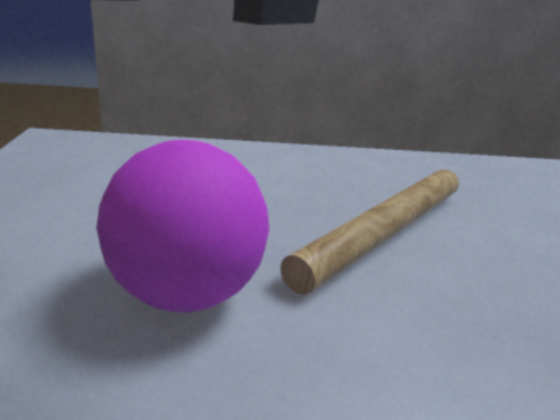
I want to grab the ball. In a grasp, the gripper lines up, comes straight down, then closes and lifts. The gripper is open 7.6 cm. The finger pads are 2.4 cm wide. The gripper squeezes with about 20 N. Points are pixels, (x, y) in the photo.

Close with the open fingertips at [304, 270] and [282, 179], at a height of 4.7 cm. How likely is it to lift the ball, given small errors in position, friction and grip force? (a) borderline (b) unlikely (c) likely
b
